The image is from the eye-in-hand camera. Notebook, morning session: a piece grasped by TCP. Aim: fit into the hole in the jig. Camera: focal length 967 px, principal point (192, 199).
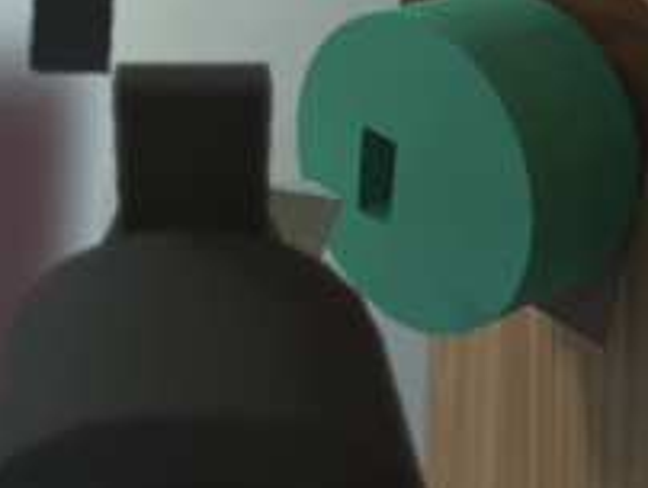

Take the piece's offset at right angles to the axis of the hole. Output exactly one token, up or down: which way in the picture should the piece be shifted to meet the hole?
up
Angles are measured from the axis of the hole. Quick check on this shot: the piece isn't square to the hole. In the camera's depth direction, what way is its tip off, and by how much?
Away from the camera, 14°
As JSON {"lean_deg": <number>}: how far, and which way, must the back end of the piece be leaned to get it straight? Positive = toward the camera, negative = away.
{"lean_deg": -14}
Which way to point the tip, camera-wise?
Toward the camera.
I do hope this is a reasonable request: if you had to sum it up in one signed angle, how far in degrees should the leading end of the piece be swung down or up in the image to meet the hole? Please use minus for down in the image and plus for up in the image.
+20°
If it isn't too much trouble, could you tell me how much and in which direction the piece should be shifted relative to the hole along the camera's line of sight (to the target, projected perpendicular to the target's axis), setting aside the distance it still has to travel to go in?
4.9 mm toward the camera
